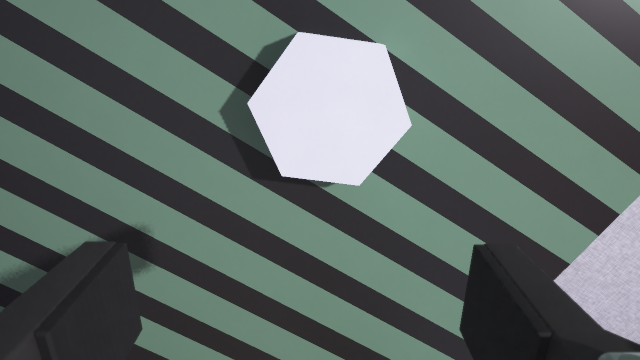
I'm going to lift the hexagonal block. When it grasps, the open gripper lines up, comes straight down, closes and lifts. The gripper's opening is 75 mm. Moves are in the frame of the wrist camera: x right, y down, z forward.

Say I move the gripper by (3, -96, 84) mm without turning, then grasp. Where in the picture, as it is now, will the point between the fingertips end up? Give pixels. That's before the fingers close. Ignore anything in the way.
(317, 16)

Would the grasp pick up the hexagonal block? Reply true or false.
false
